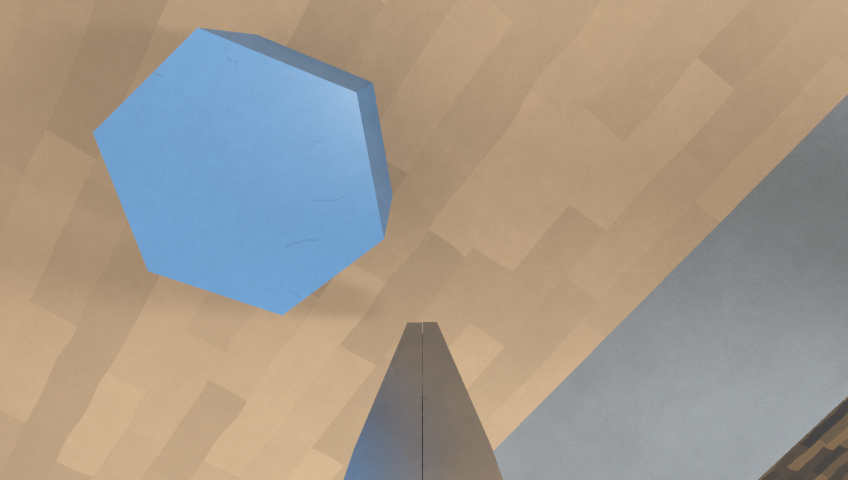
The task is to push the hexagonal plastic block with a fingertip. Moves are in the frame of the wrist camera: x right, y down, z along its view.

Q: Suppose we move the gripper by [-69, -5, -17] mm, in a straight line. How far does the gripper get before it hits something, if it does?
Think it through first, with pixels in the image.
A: Path of the gripper's tip: [422, 334] to [143, 328]
Height above the table: 12 mm to 26 mm
Nothing is in the way.
Answer: All the way
